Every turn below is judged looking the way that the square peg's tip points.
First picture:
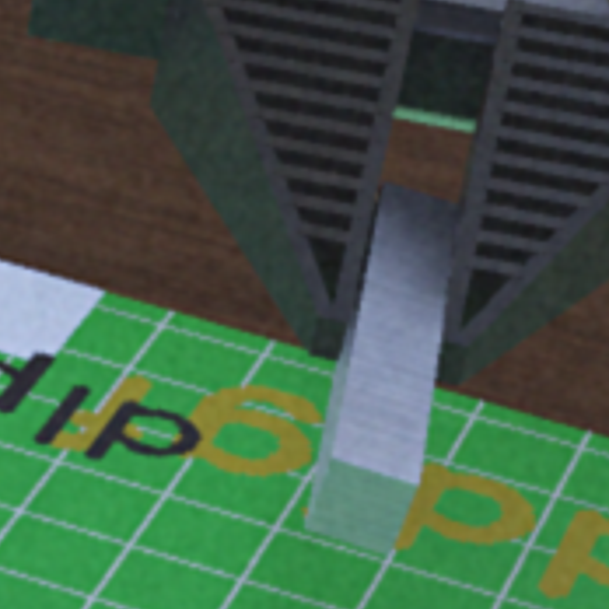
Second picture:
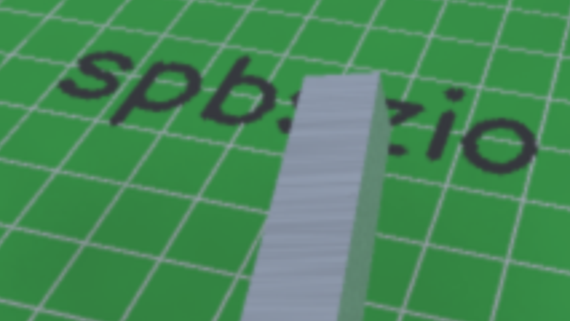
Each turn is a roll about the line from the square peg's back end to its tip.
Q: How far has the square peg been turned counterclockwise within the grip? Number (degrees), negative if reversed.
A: 6.9
